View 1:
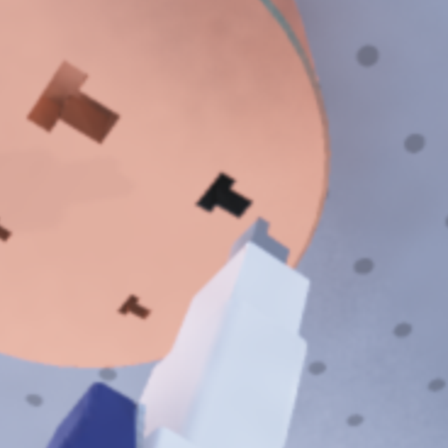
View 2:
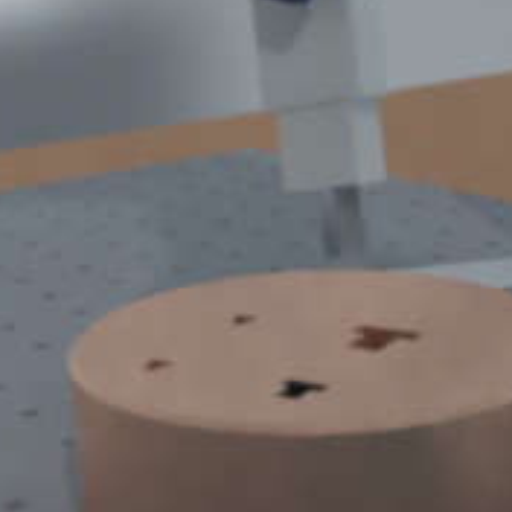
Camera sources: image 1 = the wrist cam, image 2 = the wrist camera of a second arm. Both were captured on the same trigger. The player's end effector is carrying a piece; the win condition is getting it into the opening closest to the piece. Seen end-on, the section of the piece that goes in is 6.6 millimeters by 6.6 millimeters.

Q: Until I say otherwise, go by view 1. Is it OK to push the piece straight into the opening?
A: No. Swing the piece's tail end 13° right and 3° to the near side, pivoting on its tip. Shift the piece 5.6 mm left and 7.6 mm to the far side. Then slide it straight in.
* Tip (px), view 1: (265, 242)
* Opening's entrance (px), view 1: (227, 199)
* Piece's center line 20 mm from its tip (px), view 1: (234, 338)
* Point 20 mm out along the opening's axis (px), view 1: (227, 267)
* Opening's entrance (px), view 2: (297, 389)
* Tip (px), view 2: (342, 253)
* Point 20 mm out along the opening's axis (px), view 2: (292, 275)
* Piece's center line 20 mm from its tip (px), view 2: (328, 127)
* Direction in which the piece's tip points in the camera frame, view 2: [0.12, 0.99, 0.04]
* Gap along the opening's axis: 24.7 mm
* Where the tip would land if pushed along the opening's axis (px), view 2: (348, 398)
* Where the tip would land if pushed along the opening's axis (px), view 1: (259, 159)

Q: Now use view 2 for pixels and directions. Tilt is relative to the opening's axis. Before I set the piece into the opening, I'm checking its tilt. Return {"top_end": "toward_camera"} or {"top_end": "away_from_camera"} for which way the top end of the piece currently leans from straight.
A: {"top_end": "away_from_camera"}
